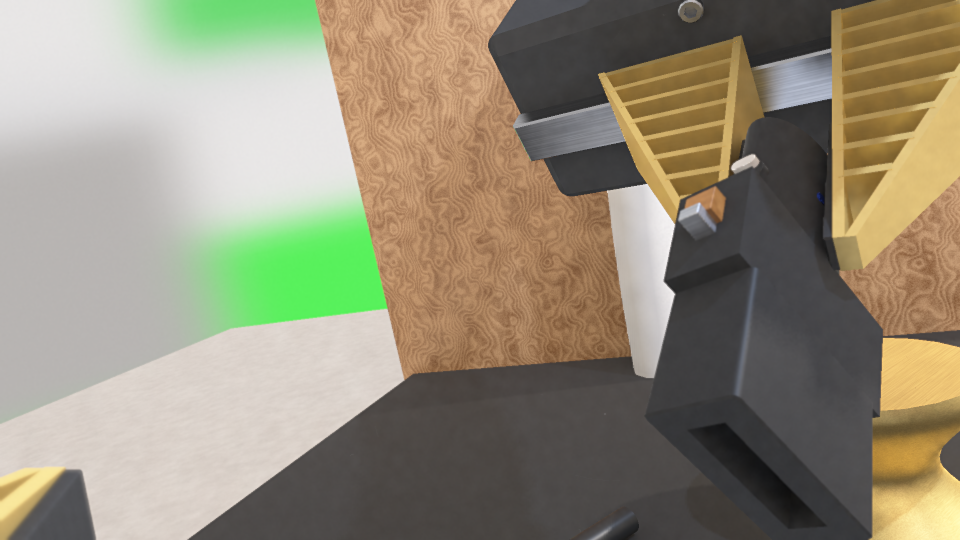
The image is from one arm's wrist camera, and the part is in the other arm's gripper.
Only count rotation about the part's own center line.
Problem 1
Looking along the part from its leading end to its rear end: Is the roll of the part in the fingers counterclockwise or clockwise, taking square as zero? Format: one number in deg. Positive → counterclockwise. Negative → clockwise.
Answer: 19
